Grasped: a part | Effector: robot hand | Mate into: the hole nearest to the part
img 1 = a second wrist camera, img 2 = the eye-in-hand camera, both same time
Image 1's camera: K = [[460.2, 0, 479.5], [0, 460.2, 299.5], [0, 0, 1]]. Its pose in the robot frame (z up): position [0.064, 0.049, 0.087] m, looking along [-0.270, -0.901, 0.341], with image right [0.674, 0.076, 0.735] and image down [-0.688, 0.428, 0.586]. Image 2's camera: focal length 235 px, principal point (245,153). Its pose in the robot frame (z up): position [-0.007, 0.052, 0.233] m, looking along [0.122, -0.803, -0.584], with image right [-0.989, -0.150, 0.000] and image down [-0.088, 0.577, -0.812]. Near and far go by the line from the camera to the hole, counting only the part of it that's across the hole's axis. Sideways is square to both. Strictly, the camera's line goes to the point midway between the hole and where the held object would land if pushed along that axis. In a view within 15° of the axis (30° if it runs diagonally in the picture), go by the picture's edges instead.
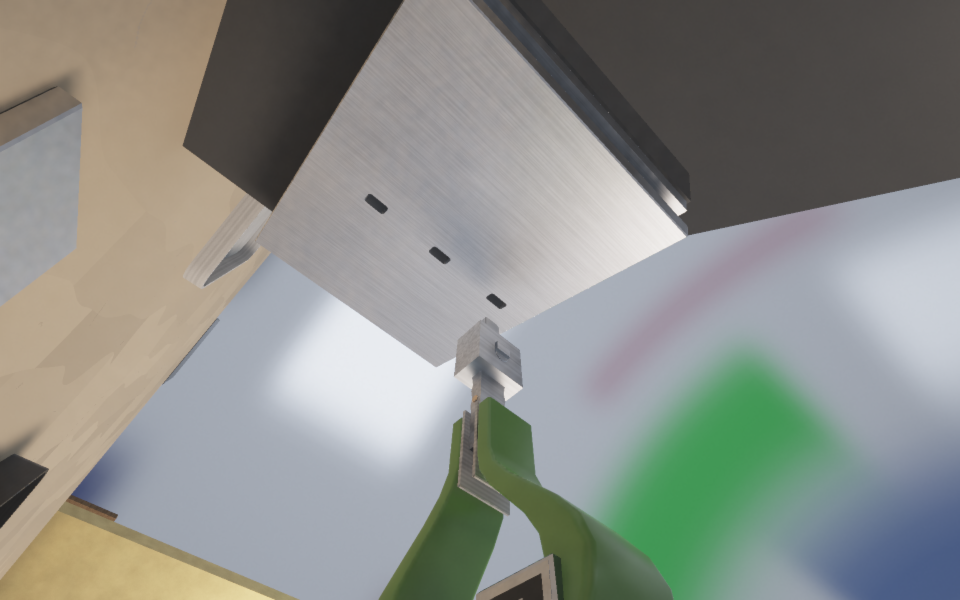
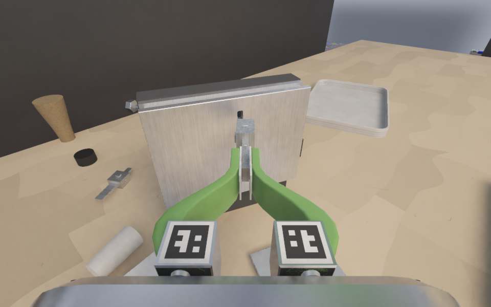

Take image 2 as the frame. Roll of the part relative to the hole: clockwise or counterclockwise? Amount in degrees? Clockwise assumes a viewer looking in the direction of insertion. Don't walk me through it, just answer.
0°
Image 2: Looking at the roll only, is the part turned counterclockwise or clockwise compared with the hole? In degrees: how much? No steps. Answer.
0°
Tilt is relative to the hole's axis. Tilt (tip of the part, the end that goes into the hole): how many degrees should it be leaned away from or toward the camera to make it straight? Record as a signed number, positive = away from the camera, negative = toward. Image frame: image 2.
-12°
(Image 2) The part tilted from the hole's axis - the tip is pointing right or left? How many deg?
right, 17°
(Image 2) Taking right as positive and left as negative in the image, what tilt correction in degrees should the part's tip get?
-17°
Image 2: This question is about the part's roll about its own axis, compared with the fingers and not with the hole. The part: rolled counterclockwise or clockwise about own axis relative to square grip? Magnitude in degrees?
0°
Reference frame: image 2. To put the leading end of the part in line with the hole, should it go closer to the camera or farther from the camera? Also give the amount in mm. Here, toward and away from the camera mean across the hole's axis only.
farther, 0.1 mm
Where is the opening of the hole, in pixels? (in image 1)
(496,301)
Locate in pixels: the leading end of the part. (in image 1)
(489,323)
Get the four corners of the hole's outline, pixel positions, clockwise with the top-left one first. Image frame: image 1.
(484,297), (492,292), (507,305), (500,309)
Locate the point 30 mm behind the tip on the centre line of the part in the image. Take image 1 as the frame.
(488,378)
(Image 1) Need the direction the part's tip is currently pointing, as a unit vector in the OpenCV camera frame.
[0.02, -0.53, 0.85]
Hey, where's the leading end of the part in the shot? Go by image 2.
(245,121)
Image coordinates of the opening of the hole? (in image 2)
(240,115)
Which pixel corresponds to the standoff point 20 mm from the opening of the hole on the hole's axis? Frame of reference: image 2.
(249,127)
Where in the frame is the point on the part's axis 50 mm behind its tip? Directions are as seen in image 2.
(245,164)
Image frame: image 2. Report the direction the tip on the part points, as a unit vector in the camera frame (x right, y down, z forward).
[0.00, -0.58, 0.81]
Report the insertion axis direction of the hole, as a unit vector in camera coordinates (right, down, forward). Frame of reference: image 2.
[-0.35, -0.55, 0.76]
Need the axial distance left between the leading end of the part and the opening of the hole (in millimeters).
10.9 mm
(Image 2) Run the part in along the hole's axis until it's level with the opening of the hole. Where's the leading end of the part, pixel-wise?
(240,115)
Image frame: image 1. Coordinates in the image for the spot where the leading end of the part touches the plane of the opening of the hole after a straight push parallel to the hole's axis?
(496,301)
